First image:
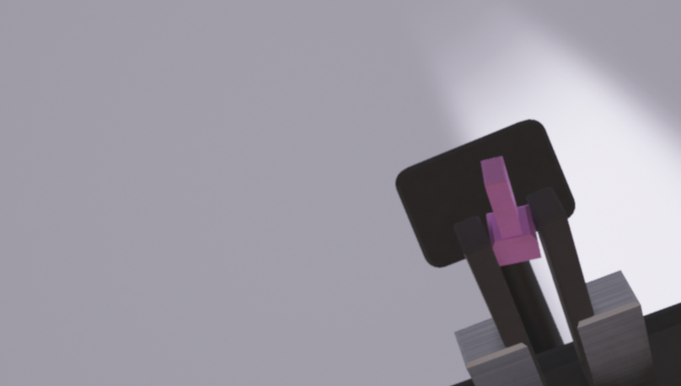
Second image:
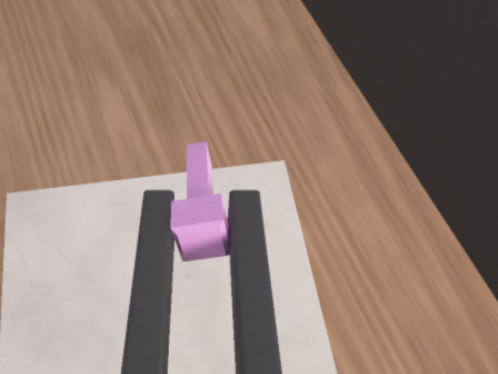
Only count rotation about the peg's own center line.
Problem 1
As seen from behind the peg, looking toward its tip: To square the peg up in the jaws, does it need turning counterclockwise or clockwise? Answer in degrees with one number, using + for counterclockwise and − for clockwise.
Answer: -11
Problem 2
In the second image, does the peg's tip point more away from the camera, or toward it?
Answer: away
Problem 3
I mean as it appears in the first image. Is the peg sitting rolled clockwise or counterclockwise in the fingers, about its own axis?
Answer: clockwise
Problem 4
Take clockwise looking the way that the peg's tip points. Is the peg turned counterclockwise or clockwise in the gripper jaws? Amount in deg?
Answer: 11 deg counterclockwise
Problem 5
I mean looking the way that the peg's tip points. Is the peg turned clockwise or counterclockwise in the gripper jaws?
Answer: counterclockwise
